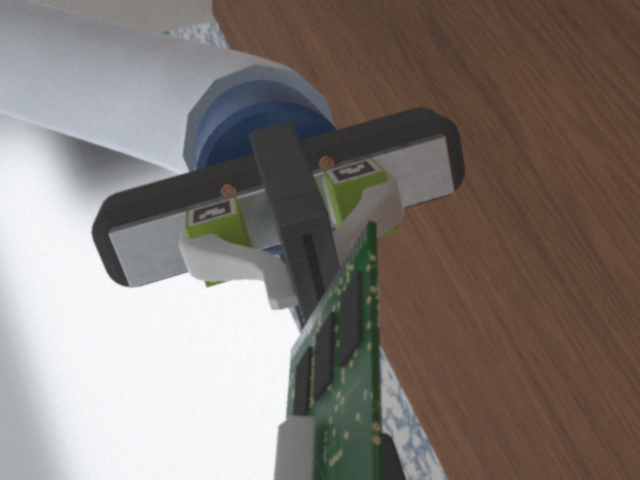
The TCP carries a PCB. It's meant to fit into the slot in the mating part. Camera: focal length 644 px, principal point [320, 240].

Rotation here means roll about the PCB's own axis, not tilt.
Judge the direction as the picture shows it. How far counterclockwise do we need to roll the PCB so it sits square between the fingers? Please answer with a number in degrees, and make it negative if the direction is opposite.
+19
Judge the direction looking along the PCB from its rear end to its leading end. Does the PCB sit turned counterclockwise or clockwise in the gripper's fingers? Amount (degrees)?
clockwise, 19°
